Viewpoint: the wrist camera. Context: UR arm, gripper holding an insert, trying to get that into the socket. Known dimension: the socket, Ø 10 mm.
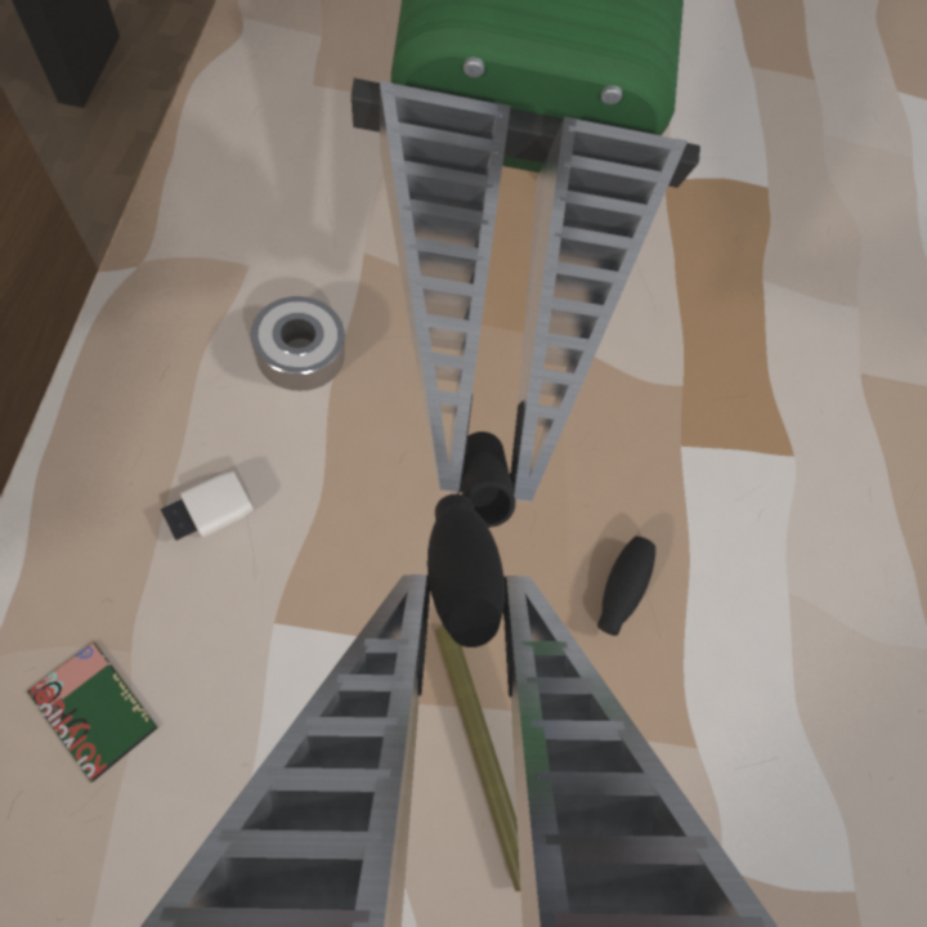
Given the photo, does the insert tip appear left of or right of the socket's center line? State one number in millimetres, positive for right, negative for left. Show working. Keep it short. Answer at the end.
Tip at (454, 510), socket at (489, 505)
Gap along the axis ≈ 0.5 mm
Pushed straight in, it lands at (454, 509)
Its miss has a component of 35.4 px left
Scale that way ≈ 4.3 px/mm
Offset = 35.4 / 4.3 = 8.2 mm
Final answer: -8.2
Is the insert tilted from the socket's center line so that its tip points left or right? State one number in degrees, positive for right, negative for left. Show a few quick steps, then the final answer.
Tip at (454, 510)
30 mm back along its center line: (467, 583)
If it were straight, that would be at (458, 589)
The difference has a component of 9.3 px right
At about 5.25 px/mm, that's 9.3 / 5.25 = 1.8 mm
Its rear end leans asin(1.8 / 30) = 3° that way, so its tip points left
Final answer: -3
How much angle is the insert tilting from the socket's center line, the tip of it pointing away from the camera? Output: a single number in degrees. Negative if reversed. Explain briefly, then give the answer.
If it were straight, the insert would be seen about 30° from end-on
It's seen about 28° from end-on
Its rear end leans 30 - 28 = 2° toward the camera, so its tip points away from the camera
Final answer: +2
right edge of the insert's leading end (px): (472, 508)
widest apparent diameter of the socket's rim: 43 px
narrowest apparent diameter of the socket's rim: 37 px
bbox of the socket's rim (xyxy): [467, 486, 510, 524]
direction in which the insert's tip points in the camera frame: [-0.10, -0.38, 0.92]
